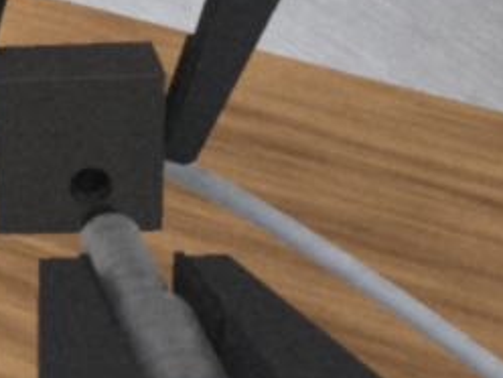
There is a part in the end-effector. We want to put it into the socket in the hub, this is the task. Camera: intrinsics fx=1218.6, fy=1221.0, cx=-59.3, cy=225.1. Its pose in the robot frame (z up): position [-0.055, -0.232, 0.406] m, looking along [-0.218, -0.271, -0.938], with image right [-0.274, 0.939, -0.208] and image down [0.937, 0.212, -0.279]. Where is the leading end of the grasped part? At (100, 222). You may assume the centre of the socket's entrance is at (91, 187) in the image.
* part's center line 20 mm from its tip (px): (140, 311)
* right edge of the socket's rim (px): (112, 183)
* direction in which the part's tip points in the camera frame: [-0.07, -0.42, 0.90]
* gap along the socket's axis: 1.66 cm
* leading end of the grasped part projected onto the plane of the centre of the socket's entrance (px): (91, 170)
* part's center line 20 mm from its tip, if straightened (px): (115, 302)
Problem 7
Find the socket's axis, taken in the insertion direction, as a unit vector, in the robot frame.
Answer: [-0.57, -0.28, -0.77]
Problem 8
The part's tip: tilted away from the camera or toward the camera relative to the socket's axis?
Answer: toward
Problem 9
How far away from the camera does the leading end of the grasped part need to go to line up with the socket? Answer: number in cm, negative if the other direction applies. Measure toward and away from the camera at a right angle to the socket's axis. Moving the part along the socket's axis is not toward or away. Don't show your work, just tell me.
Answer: 0.22
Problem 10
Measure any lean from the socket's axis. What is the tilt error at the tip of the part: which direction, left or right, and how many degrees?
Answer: Left, 6°
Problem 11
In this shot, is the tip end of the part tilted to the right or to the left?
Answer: It's tilted to the left.
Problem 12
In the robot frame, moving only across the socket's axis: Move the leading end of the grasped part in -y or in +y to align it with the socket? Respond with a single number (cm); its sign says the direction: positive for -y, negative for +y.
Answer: -0.03
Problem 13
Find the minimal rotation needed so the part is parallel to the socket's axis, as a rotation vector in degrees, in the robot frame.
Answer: [6, -2, -4]
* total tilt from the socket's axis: 7 deg
